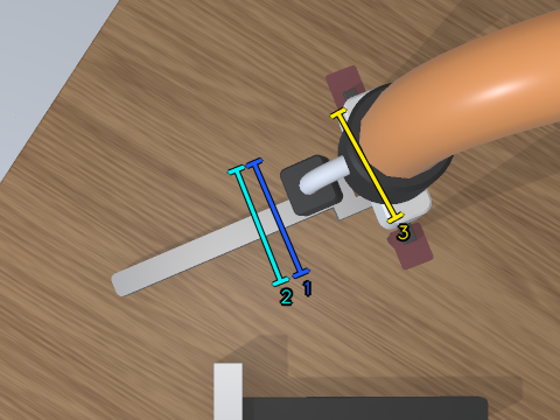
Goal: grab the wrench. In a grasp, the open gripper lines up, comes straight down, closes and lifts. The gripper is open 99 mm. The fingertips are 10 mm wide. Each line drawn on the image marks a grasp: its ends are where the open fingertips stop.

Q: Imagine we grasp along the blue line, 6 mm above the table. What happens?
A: It's held firmly, and lifts cleanly.
